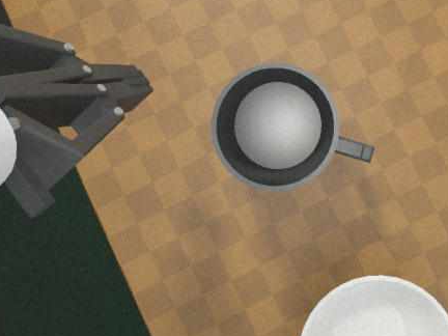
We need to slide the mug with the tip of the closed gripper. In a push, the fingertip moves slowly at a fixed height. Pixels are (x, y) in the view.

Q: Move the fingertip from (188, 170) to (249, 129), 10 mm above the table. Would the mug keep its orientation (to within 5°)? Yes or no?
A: No
